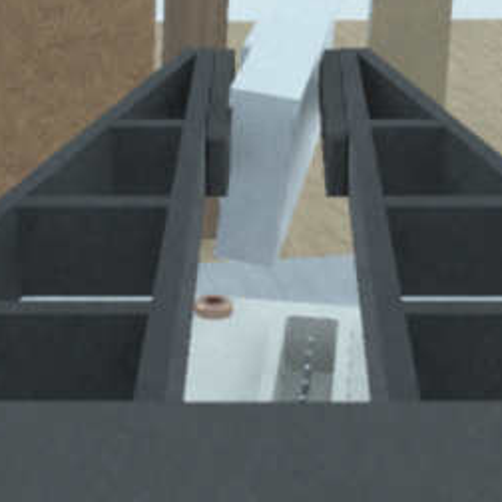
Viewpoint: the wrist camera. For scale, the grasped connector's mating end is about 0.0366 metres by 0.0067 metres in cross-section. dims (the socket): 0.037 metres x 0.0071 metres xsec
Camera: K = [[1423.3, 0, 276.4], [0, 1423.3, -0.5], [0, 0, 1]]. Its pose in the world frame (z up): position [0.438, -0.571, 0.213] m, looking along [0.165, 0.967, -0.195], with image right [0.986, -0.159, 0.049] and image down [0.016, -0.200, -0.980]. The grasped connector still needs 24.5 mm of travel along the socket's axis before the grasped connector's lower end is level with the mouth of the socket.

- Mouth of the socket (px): (304, 378)
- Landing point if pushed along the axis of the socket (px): (261, 384)

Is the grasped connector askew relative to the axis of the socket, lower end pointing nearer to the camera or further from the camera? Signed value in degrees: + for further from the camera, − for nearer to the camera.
7

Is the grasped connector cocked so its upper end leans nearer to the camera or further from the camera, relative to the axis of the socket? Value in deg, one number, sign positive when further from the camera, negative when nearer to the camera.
-7

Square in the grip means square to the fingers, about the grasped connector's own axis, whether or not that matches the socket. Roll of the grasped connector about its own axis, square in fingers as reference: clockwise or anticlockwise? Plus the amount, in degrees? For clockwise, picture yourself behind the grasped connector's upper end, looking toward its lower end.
Clockwise, 9 deg

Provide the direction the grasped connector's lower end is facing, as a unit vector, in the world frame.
[-0.06, 0.13, -0.99]

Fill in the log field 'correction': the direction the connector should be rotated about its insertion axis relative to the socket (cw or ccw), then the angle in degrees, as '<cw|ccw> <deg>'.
ccw 4

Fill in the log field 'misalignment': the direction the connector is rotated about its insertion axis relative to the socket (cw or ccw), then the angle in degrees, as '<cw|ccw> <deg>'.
cw 4
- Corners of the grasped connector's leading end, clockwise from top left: (267, 130), (318, 139), (274, 270), (212, 258)
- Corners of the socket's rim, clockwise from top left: (286, 314), (338, 319), (326, 456), (262, 450)

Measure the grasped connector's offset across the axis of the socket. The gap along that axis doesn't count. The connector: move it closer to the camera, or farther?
Farther
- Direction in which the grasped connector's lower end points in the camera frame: [-0.12, 0.94, 0.31]

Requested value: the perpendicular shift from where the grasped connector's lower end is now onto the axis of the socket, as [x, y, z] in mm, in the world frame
[5.6, 1.3, 0.0]
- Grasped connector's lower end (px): (270, 192)
